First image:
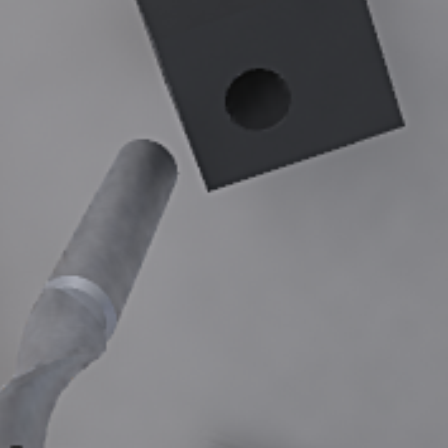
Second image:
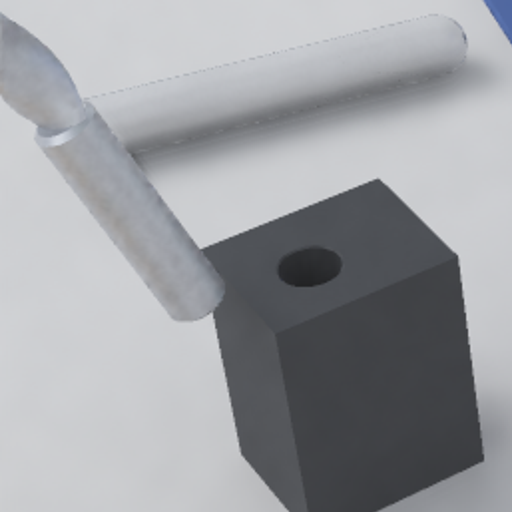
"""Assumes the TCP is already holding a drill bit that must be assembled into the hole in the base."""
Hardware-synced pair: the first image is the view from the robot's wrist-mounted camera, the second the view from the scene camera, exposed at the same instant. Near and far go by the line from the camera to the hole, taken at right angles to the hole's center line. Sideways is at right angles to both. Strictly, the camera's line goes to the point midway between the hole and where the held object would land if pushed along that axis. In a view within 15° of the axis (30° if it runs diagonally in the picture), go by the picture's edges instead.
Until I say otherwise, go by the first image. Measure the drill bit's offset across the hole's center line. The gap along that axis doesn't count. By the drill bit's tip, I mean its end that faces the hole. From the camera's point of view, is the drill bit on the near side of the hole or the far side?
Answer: The far side.

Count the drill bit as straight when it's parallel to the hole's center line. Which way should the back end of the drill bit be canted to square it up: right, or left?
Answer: It should be canted right.

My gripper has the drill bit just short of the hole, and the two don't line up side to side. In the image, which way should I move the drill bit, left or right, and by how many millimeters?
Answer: Right, 15.3 mm

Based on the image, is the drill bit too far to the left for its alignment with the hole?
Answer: Yes

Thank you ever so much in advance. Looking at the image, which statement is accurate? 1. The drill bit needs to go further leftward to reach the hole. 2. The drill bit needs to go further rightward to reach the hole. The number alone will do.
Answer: 2
